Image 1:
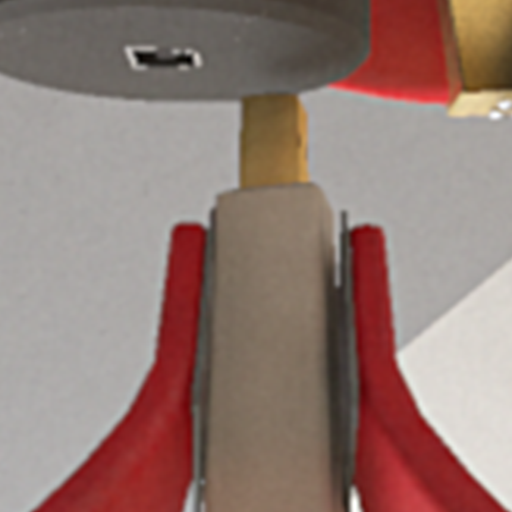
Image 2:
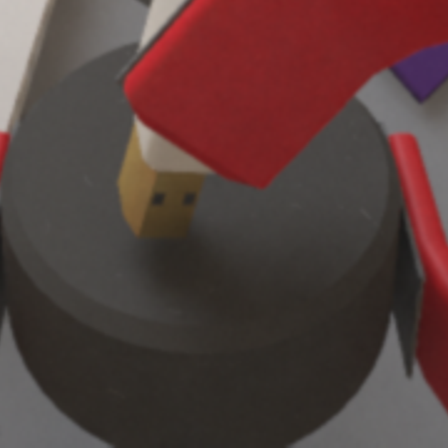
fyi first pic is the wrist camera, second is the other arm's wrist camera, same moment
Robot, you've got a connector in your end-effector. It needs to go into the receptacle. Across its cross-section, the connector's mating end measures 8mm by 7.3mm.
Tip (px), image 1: [275, 105]
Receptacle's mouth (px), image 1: [164, 58]
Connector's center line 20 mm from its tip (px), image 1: [275, 273]
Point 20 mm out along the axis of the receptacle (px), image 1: [150, 236]
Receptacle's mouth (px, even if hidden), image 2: [213, 147]
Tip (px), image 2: [155, 210]
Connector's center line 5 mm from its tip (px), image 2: [166, 176]
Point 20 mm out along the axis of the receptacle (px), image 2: [215, 15]
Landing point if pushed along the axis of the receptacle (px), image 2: [155, 239]
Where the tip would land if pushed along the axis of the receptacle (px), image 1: [276, 73]

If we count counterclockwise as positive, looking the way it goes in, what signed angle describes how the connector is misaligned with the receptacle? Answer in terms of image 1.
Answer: 13°

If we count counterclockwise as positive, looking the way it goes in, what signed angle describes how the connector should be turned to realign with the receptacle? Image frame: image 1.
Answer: -13°

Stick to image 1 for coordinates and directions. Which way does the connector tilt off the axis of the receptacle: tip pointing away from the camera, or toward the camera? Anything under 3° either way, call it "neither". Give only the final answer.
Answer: Away

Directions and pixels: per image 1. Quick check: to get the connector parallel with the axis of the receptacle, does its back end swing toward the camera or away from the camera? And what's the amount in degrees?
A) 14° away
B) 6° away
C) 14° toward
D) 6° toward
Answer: A

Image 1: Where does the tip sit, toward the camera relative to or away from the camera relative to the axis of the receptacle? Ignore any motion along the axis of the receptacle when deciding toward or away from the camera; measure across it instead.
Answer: Away

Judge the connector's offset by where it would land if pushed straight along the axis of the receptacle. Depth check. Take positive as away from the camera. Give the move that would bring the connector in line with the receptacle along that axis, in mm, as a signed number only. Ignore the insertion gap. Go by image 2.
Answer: +14.0

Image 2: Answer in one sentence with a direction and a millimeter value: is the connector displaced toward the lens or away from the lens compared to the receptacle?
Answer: It is displaced 14.0 mm toward the lens.
